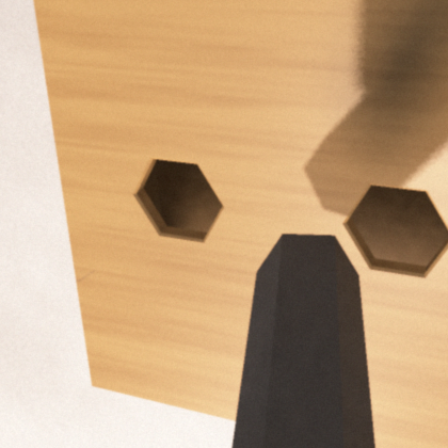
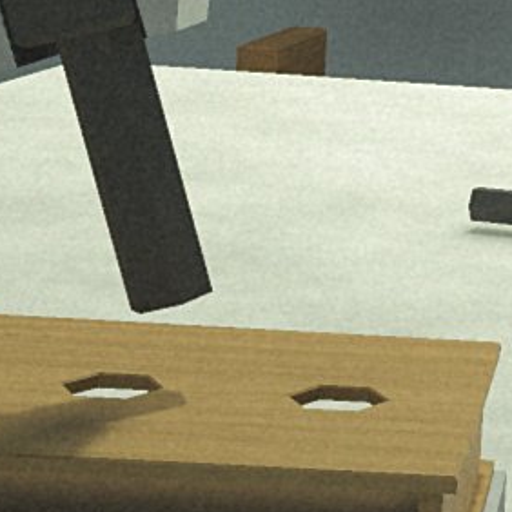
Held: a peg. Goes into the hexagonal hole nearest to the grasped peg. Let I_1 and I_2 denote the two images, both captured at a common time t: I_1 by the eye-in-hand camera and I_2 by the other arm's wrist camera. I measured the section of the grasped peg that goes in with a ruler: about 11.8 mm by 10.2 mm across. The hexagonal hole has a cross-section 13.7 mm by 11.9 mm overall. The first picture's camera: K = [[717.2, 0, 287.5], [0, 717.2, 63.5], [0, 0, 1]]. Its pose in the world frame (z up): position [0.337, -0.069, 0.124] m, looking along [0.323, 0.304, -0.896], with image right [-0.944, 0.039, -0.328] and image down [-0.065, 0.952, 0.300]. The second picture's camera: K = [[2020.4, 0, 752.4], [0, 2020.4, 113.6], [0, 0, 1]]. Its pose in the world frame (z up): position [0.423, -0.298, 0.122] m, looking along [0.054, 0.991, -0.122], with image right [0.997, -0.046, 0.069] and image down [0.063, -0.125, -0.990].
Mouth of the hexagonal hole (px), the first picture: (397, 231)
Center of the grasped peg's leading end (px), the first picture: (307, 273)
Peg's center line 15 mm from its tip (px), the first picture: (305, 364)
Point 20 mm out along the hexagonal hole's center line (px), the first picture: (360, 330)
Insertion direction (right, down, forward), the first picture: [0.33, -0.30, 0.90]
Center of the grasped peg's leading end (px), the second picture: (171, 300)
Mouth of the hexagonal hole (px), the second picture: (111, 385)
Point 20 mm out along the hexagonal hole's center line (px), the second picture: (115, 243)
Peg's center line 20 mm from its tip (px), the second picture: (133, 161)
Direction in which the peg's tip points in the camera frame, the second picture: [0.22, 0.96, 0.14]
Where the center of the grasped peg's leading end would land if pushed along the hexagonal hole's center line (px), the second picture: (168, 389)
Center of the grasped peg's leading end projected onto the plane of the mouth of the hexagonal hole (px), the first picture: (336, 219)
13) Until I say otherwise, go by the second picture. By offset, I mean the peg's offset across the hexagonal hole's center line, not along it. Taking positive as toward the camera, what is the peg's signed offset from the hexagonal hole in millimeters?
+2 mm
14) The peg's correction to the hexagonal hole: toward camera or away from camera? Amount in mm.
Away from camera, 2 mm.
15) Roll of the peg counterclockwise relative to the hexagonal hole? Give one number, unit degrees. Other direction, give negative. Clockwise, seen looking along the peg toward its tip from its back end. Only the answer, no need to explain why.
-3
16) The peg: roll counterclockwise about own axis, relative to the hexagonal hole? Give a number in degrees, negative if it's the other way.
-3
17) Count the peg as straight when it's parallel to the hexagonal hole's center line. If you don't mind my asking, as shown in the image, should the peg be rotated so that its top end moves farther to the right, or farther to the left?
Its top end should move 16° farther to the right.
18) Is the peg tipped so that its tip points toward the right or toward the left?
Its tip points toward the right.
